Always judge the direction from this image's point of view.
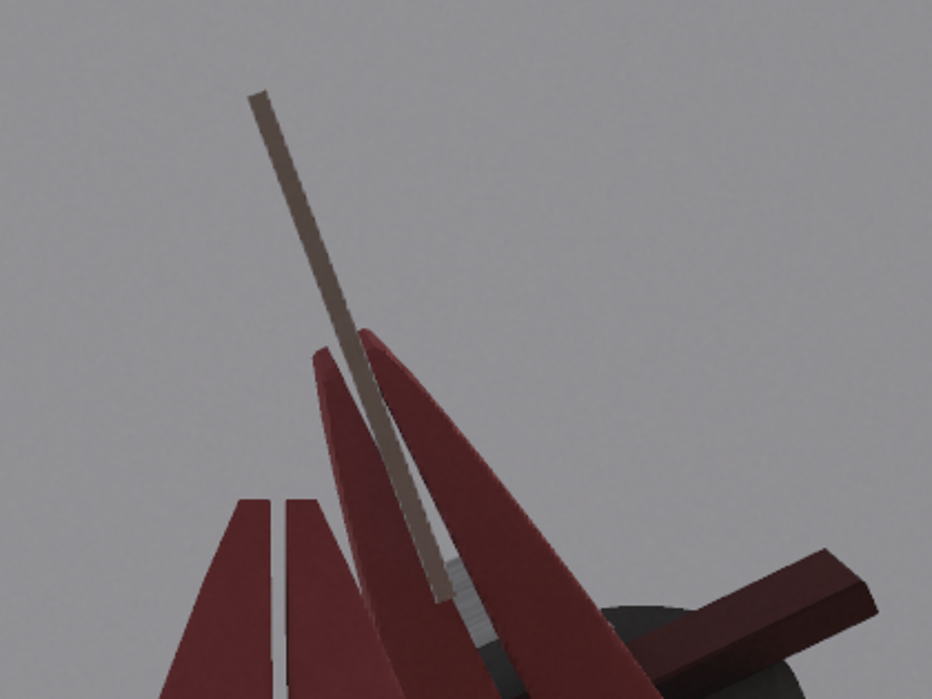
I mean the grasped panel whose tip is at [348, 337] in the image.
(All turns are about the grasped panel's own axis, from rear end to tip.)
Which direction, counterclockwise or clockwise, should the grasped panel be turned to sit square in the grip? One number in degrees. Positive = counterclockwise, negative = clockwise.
6
